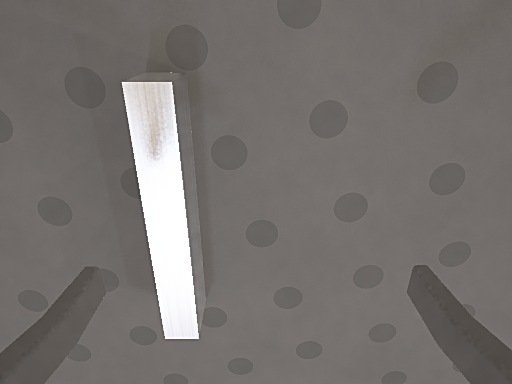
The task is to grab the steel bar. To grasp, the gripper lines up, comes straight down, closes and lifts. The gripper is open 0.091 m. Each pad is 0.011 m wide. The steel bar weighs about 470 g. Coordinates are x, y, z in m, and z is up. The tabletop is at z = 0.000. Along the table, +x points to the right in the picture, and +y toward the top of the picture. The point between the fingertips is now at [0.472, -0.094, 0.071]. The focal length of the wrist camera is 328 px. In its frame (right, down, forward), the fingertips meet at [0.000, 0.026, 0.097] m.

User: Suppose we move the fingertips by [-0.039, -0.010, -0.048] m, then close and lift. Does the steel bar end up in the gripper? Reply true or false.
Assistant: true

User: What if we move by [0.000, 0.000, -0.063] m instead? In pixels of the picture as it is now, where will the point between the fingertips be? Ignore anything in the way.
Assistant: [255, 189]

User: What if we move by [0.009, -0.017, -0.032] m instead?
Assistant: [276, 260]

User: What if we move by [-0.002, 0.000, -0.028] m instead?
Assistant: [250, 230]

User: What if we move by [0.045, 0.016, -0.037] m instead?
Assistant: [376, 179]
